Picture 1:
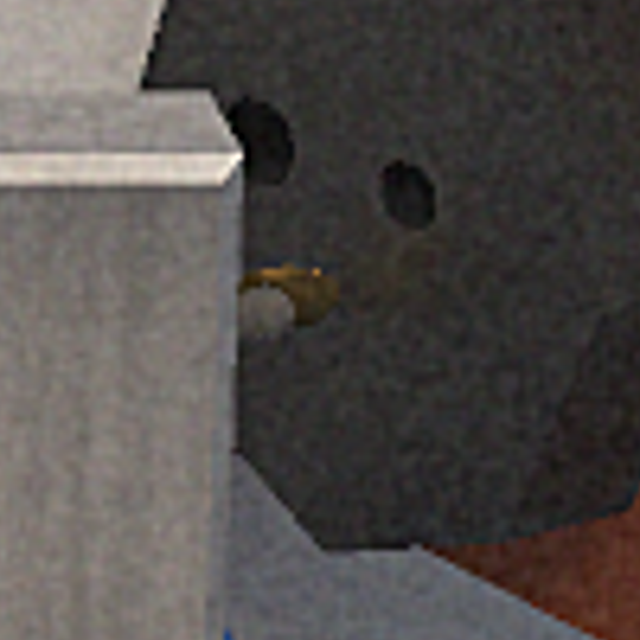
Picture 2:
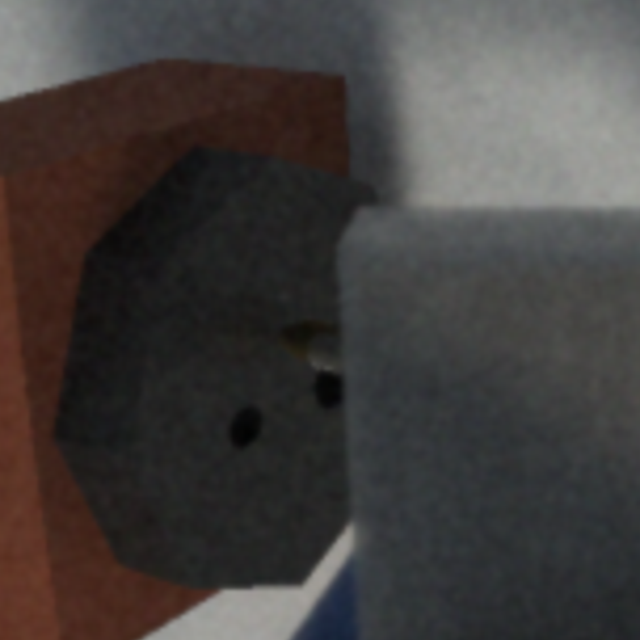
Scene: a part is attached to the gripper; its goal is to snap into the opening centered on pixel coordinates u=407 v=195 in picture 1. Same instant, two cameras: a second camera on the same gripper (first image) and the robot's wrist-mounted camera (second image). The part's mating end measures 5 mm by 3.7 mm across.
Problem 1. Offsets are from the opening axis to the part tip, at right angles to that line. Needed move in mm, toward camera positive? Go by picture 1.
9.2 mm

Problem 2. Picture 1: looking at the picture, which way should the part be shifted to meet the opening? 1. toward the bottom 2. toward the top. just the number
2
